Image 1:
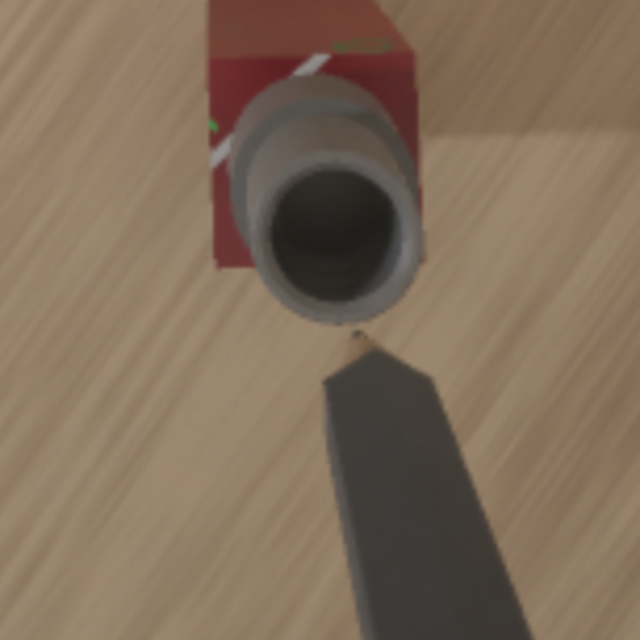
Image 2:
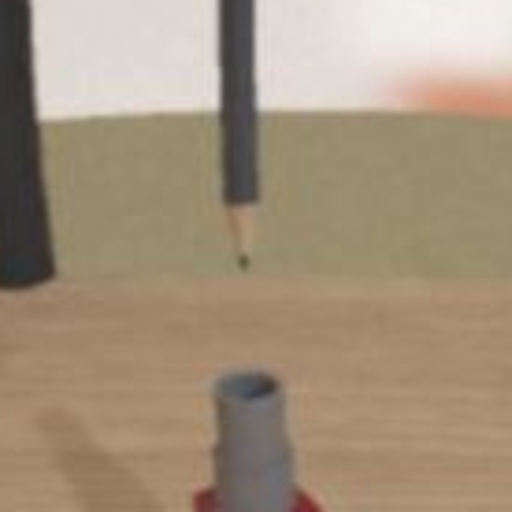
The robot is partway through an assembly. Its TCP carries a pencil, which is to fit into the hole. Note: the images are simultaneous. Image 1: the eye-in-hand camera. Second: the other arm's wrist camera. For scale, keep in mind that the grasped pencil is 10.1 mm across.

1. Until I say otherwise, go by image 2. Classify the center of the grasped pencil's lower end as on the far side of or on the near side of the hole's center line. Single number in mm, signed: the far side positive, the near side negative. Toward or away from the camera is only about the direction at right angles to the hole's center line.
-0.6
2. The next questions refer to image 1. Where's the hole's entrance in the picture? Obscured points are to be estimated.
(337, 238)
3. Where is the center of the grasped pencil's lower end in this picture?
(357, 335)
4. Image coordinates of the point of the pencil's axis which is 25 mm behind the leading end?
(388, 443)
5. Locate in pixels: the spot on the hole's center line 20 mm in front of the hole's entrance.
(352, 292)
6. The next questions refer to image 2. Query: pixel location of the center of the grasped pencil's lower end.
(244, 270)
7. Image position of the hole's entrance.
(248, 384)
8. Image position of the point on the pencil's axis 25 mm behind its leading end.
(240, 174)
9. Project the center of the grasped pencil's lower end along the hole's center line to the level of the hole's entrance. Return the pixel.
(249, 385)
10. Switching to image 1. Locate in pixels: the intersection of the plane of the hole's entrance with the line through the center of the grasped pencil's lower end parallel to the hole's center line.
(331, 238)
